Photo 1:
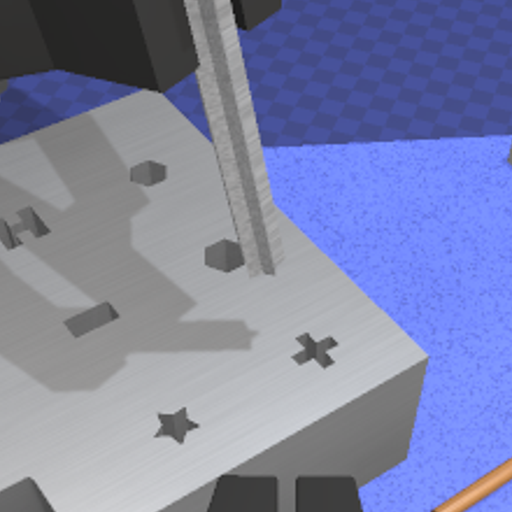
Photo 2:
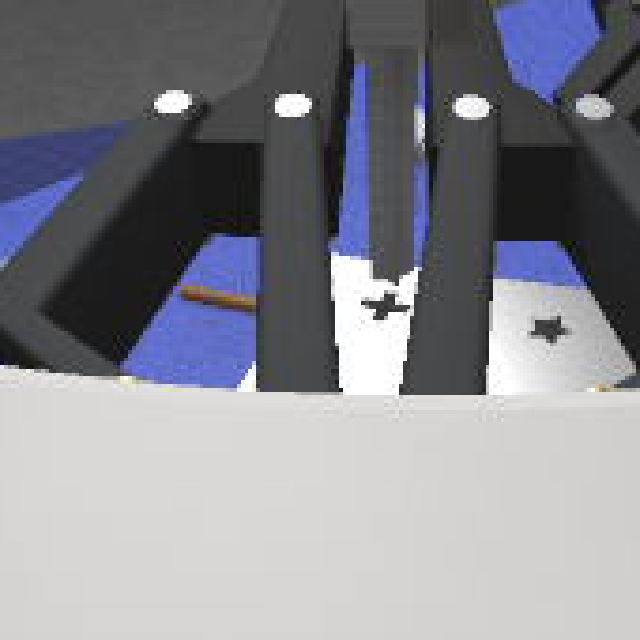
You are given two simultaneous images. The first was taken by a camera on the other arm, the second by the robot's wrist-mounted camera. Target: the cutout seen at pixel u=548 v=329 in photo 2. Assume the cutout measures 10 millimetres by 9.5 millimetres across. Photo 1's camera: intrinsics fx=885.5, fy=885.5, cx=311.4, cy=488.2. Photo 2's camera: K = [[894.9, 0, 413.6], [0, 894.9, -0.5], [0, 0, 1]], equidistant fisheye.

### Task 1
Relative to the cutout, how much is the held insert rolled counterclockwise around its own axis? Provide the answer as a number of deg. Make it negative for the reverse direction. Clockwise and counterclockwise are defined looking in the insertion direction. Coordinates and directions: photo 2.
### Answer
15.7

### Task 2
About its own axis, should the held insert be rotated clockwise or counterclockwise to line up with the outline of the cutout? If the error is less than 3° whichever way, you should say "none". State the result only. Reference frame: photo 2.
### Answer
Clockwise

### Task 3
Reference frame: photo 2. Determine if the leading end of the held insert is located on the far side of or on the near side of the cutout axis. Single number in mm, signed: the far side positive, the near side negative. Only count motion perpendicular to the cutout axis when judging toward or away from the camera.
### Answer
-4.8

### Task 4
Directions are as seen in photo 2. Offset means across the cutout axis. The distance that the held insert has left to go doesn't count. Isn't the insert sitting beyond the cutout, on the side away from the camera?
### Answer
No

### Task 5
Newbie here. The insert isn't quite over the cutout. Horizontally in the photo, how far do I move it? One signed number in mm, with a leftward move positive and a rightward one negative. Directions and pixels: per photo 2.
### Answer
-32.1 mm

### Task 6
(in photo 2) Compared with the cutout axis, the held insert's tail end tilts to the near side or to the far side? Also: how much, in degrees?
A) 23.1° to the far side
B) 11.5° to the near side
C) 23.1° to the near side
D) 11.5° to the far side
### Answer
B

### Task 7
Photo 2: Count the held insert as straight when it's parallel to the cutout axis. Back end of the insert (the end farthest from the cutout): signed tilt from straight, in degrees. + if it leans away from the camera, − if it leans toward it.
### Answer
-11.5°

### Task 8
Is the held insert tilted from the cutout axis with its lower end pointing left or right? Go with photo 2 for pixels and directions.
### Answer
Left

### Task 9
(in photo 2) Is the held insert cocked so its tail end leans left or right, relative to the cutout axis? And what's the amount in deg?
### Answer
2.7° right
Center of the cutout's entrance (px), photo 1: [175, 425]
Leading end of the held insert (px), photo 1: [264, 265]
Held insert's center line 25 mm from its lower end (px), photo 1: [238, 156]
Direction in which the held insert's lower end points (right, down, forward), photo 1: [0.15, 0.61, 0.78]
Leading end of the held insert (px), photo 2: [390, 271]
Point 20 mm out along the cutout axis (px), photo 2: [554, 253]
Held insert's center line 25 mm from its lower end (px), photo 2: [389, 177]
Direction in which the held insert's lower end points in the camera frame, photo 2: [-0.01, 0.86, 0.52]
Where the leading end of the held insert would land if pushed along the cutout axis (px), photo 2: [393, 343]
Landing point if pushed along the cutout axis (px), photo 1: [265, 328]

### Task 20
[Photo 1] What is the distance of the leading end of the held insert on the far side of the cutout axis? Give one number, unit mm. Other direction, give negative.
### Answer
24.9

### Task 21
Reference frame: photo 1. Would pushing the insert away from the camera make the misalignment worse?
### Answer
Yes
